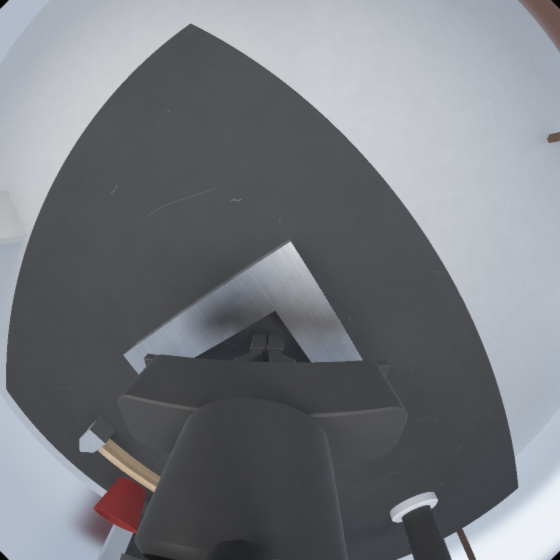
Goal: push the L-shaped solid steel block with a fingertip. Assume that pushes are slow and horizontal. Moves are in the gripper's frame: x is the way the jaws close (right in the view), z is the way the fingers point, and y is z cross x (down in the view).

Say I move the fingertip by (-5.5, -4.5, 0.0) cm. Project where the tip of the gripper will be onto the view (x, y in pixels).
(186, 276)

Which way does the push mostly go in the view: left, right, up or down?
left

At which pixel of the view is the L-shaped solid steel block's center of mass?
(266, 338)

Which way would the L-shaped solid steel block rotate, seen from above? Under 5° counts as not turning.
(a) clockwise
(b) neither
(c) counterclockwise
b

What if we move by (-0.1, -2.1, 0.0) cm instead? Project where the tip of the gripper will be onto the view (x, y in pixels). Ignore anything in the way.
(266, 313)

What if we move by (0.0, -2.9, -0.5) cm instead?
(267, 304)
